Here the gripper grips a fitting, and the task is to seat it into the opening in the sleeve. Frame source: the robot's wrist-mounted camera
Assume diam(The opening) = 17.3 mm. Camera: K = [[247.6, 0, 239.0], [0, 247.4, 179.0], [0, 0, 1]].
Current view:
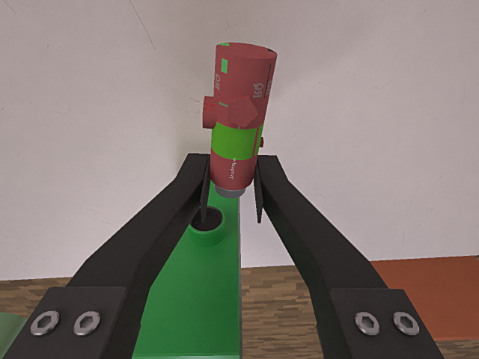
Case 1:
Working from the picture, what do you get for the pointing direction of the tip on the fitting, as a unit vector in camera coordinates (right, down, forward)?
[-0.12, 0.77, 0.63]
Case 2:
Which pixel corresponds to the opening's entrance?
(206, 218)
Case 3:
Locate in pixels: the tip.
(229, 188)
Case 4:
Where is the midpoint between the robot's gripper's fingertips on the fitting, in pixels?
(232, 164)
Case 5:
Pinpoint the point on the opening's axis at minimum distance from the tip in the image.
(201, 182)
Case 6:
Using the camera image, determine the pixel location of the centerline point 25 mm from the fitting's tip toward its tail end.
(235, 143)
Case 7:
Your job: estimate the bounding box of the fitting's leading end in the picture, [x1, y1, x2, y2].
[214, 178, 244, 198]
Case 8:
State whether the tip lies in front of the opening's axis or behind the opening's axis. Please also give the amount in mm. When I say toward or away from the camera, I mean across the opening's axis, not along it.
5.8 mm in front
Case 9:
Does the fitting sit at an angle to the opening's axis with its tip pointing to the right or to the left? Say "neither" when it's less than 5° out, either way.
Left
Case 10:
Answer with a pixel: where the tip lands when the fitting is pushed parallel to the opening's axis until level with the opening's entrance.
(230, 224)
